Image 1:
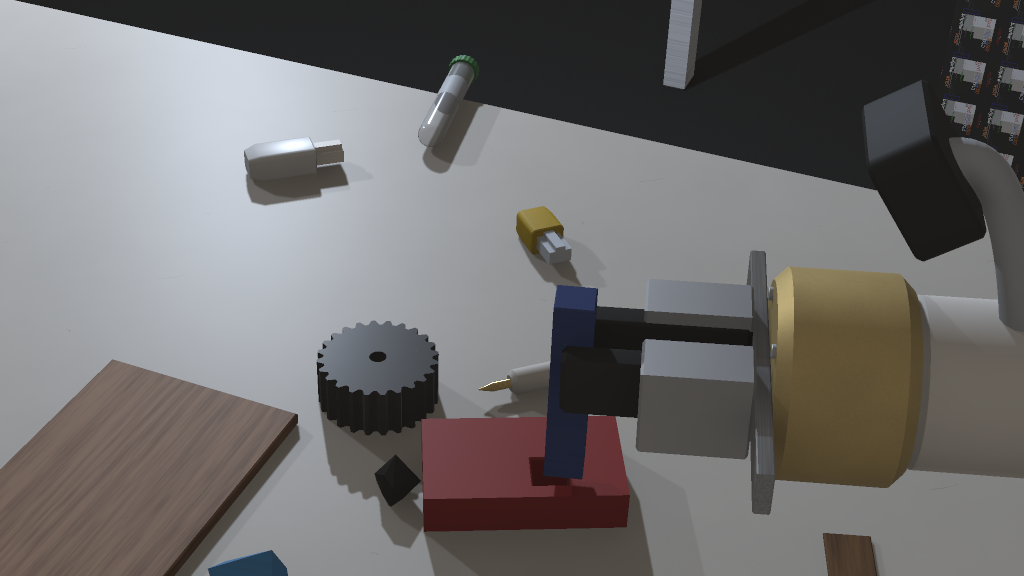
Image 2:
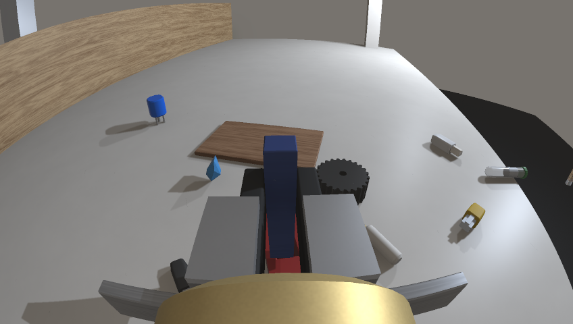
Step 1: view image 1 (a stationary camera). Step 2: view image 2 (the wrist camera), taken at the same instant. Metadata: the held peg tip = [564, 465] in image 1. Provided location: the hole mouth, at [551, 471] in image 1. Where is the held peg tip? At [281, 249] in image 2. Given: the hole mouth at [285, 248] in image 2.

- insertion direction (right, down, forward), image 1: [-0.03, 0.82, 0.58]
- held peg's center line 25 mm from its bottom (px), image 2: [281, 223]
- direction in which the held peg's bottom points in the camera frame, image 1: [-0.03, 0.82, 0.58]
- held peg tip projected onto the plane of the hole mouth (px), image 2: [281, 254]
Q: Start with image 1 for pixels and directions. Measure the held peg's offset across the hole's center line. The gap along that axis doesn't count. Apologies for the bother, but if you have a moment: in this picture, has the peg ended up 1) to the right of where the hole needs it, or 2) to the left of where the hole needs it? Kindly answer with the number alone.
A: 1
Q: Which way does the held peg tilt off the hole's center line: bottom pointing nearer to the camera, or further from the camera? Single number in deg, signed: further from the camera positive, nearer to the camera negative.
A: 0
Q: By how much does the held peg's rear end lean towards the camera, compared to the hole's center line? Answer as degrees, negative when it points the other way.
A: 0
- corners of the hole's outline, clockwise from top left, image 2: [273, 241], [294, 238], [299, 255], [276, 258]
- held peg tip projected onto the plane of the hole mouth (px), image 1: [563, 477]
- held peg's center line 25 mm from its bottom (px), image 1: [567, 415]
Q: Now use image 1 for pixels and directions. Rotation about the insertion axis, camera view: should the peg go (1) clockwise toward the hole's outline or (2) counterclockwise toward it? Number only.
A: 2
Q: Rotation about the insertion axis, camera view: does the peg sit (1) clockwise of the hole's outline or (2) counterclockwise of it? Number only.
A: 1
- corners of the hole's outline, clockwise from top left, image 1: [530, 458], [568, 457], [572, 484], [533, 484]
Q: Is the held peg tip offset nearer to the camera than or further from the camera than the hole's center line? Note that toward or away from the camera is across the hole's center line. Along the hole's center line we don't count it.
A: nearer
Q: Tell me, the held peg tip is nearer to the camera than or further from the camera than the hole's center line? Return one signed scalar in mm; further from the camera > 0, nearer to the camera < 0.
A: -3.1
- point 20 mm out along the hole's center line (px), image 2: [285, 229]
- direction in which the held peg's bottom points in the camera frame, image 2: [0.00, 0.83, 0.56]
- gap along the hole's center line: 6.0 mm
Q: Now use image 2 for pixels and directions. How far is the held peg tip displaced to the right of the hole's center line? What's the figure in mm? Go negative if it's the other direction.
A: -2.8
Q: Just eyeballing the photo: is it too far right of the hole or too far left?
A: It's too far left.
